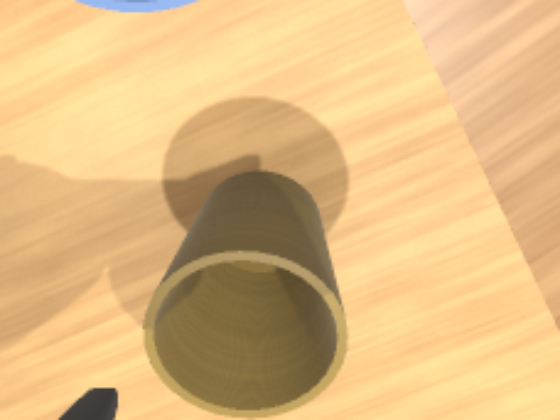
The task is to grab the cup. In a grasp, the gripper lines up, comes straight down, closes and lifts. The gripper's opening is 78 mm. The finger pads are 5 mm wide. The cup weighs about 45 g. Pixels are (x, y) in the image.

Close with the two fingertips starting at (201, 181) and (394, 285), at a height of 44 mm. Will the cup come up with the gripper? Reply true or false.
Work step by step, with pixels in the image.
Way in: clear.
The fingers overlap it by 28 mm from their tips.
They meet a corner or a slope.
That's too steep for friction to hold.
Answer: false
